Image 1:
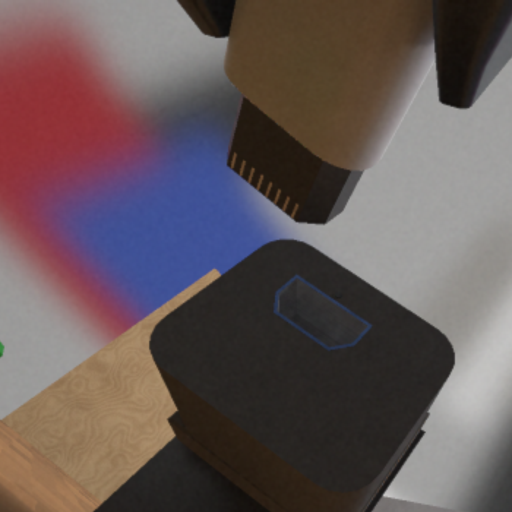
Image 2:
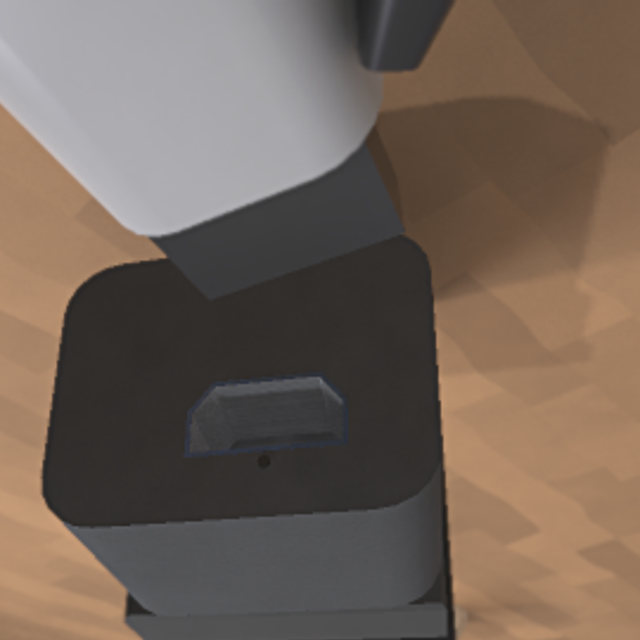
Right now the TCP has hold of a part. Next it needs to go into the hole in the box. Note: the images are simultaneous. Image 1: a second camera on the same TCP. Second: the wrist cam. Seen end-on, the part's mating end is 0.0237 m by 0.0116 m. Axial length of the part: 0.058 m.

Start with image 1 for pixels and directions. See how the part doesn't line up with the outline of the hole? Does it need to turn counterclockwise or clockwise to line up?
clockwise
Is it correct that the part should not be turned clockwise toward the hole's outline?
No
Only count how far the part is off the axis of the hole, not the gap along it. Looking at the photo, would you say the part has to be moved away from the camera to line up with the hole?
No
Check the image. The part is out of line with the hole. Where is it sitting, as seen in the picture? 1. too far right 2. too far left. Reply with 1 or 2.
2
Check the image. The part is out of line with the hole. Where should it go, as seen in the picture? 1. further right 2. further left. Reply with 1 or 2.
1
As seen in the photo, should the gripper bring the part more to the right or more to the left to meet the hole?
It should bring it more to the right.
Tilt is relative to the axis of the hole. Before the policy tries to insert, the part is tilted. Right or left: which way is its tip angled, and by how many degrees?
Left, 16.5 degrees
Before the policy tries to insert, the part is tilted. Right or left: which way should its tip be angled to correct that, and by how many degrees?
Right, 16.5 degrees
